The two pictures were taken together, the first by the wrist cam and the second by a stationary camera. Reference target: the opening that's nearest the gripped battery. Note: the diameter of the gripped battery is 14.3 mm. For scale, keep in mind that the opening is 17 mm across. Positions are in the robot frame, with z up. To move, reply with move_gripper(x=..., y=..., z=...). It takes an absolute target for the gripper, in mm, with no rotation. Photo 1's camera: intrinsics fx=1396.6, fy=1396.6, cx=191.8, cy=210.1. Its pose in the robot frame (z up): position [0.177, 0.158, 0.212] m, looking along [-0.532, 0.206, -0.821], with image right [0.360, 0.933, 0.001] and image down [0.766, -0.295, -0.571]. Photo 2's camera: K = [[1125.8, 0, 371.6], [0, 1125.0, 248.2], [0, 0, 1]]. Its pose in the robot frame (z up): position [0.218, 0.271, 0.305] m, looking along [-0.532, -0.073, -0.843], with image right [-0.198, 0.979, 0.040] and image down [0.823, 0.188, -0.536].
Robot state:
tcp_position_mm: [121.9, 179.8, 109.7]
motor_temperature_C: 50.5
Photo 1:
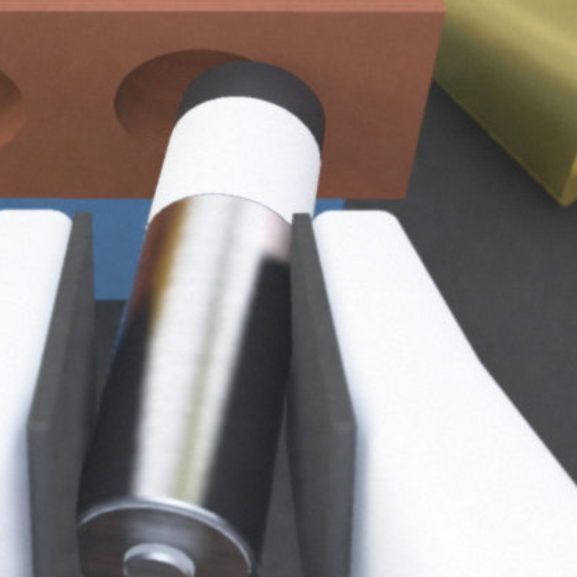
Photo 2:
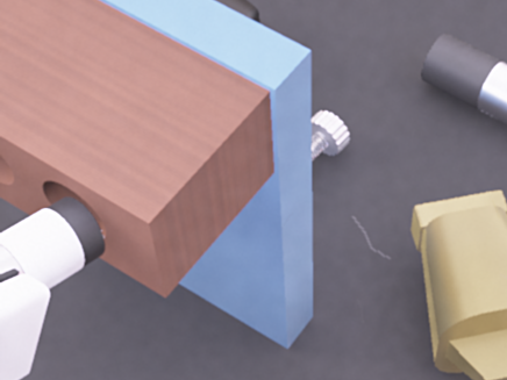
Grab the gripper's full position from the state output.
[121.9, 179.8, 109.7]

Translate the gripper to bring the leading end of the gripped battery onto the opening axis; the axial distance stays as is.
move_gripper(x=120.1, y=175.0, z=108.4)
